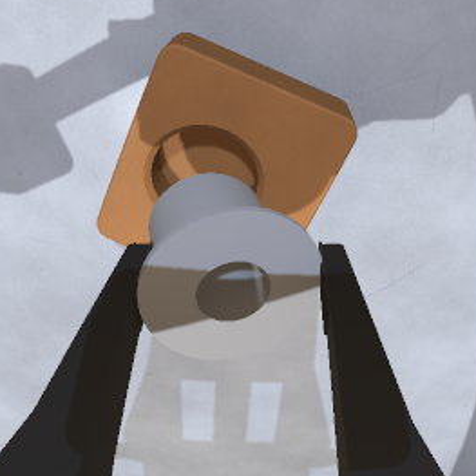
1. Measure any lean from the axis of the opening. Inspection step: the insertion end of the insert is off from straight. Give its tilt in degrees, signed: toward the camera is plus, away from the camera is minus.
-5°

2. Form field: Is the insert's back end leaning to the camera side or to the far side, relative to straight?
The back end leans 5° to the camera side.

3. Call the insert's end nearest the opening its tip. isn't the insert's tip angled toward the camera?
no

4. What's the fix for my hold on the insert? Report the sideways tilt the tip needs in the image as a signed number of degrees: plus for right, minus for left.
17°

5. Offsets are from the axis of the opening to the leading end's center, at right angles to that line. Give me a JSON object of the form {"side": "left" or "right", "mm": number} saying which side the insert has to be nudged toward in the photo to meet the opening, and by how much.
{"side": "left", "mm": 4}

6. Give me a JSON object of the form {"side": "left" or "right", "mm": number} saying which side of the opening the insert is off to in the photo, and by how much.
{"side": "right", "mm": 4}

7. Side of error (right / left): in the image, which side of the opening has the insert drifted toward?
Right

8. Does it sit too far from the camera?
Yes.

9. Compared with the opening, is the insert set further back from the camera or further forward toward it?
Further back

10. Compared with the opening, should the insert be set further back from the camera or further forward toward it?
Further forward
